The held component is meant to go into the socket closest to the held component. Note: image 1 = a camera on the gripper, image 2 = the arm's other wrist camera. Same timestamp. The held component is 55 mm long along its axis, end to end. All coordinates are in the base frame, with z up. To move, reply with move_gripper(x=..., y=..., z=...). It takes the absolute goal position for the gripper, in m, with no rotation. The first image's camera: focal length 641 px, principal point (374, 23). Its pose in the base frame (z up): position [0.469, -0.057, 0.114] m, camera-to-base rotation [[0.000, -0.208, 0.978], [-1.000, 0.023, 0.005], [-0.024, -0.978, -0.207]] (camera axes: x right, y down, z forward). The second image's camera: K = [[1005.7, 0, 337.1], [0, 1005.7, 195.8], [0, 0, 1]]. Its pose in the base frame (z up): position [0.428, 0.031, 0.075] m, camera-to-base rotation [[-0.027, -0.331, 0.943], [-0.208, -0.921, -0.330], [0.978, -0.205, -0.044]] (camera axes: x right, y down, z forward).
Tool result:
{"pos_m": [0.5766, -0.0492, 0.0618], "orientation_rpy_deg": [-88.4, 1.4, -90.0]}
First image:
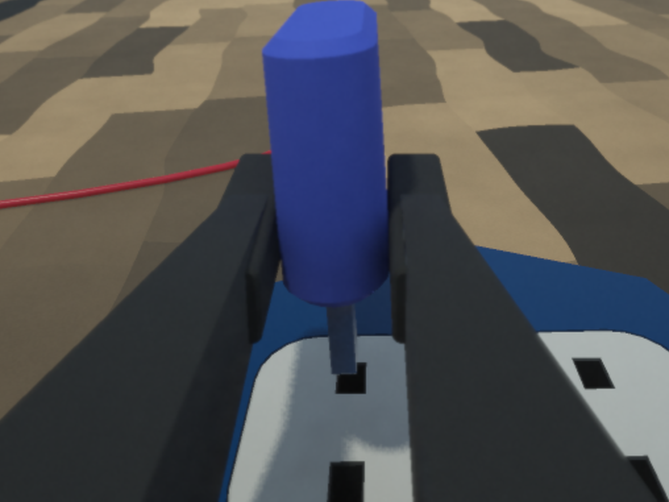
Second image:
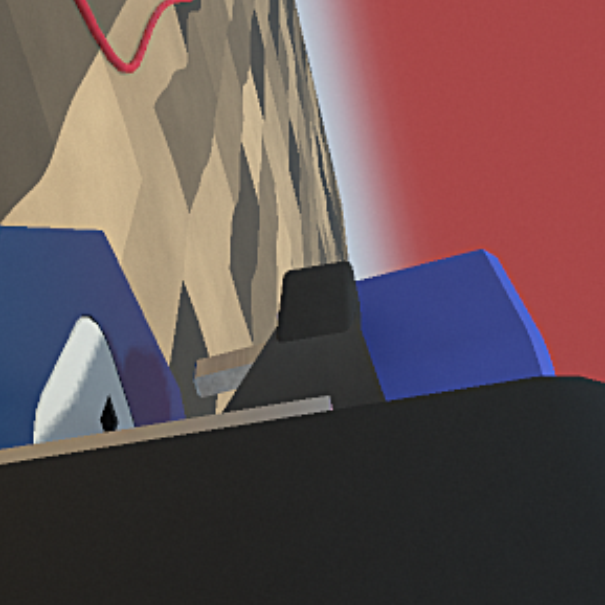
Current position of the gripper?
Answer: [0.5766, -0.0492, 0.0618]
